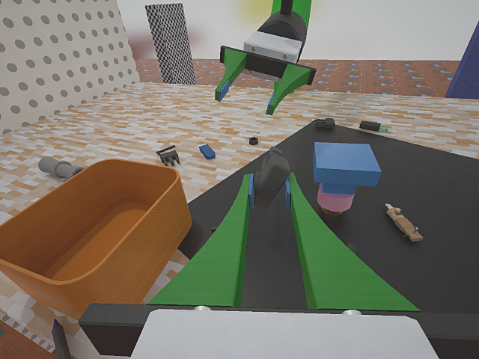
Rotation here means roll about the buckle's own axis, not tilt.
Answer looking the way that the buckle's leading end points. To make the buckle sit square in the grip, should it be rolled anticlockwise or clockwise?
Anticlockwise
